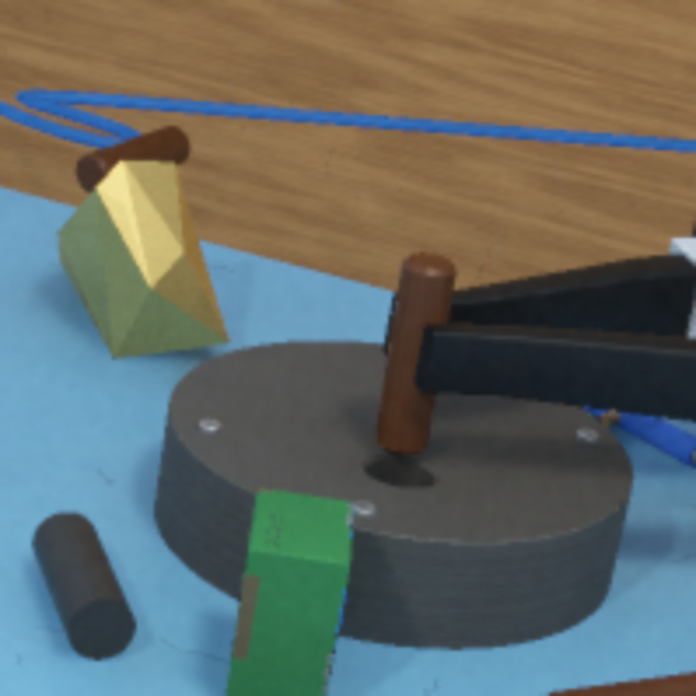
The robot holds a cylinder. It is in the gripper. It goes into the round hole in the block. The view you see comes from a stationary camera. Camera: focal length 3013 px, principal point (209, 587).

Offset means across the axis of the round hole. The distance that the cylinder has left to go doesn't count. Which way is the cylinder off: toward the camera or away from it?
Away from the camera, 6.6 mm.
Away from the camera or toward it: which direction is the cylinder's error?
Away from the camera.
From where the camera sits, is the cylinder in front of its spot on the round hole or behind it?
behind
